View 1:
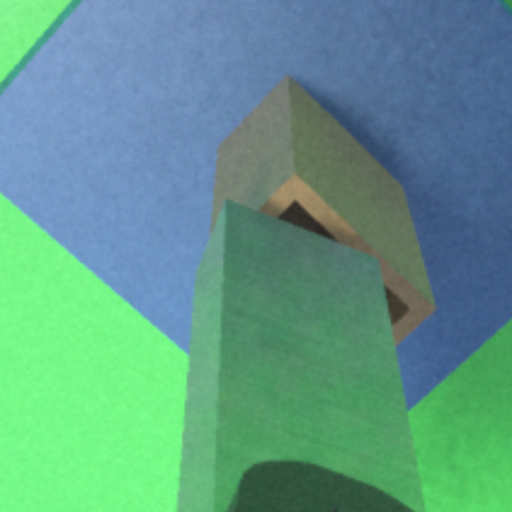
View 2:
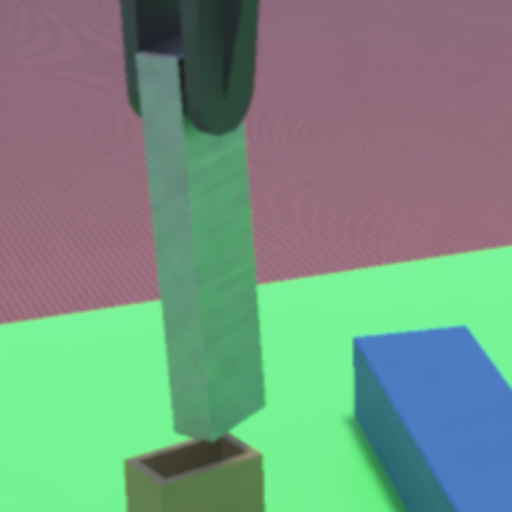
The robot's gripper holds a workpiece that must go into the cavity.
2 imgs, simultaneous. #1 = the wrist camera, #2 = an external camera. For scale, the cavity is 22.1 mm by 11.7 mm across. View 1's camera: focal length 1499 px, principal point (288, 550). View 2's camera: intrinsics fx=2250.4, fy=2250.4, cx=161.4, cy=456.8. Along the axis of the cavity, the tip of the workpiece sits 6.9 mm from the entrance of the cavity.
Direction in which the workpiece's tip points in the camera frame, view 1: [-0.02, -0.54, 0.84]
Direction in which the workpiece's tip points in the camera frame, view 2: [0.09, 0.90, 0.43]
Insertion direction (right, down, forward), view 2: [0.05, 0.90, 0.44]

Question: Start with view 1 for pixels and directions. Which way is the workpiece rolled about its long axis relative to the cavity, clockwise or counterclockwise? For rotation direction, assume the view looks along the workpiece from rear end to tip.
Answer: Counterclockwise

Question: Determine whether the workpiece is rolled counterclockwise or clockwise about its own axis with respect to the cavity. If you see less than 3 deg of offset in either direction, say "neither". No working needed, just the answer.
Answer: Counterclockwise
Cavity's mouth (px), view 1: (323, 285)
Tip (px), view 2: (220, 421)
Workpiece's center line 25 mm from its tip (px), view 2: (211, 318)

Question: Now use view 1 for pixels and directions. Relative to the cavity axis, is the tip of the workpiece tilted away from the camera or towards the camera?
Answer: Towards

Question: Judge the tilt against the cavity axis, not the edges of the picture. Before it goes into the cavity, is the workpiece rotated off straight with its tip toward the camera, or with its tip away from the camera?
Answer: It's rotated with its tip toward the camera.
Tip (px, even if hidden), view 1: (286, 264)
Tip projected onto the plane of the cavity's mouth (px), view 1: (286, 246)
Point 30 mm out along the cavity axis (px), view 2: (187, 333)

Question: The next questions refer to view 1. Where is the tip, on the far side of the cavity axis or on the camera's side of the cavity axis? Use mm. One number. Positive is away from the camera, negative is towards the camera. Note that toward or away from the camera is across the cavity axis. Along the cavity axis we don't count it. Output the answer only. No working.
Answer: -6

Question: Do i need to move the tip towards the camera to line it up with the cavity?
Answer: No
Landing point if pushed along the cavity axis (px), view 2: (221, 448)
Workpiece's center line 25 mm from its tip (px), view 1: (291, 347)
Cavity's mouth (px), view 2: (193, 456)
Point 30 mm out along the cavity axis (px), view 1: (332, 375)

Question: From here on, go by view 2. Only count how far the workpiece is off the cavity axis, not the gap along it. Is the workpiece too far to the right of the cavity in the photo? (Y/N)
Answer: Y
